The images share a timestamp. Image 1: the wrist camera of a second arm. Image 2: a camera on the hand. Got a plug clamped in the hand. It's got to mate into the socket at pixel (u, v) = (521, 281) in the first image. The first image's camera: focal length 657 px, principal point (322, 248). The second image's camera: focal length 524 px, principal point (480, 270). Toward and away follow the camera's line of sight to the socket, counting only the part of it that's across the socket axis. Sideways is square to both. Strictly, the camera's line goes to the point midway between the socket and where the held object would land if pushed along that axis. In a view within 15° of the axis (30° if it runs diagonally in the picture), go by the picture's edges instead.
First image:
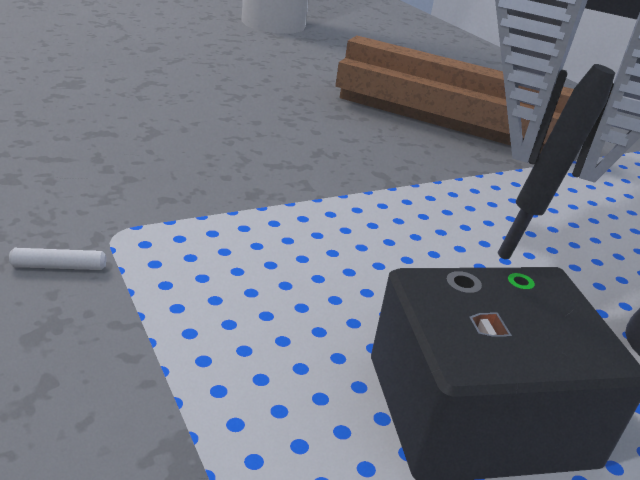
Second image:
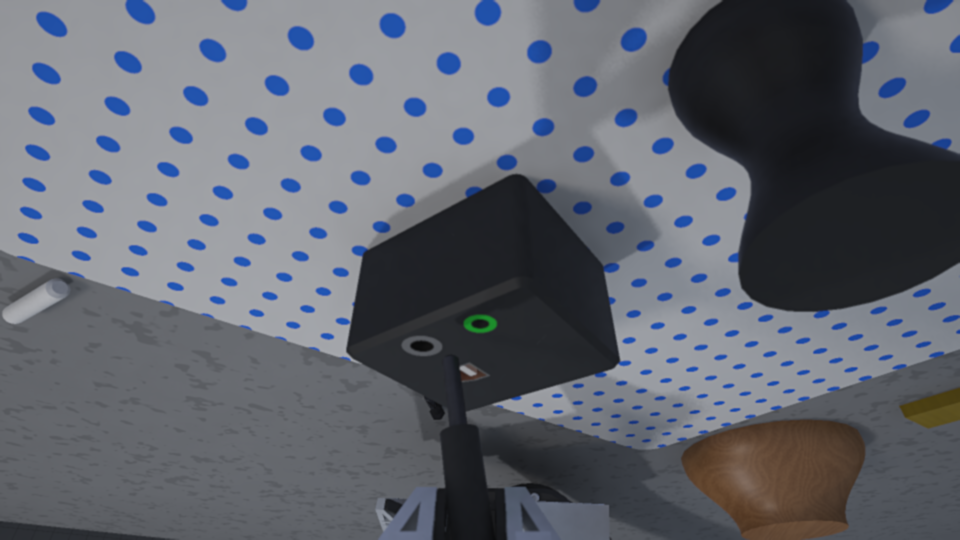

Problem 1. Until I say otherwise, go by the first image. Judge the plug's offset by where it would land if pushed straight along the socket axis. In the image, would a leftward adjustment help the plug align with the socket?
No
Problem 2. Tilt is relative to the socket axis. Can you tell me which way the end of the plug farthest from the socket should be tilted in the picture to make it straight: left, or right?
Left
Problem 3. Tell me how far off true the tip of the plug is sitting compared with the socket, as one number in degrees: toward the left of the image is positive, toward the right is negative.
8°
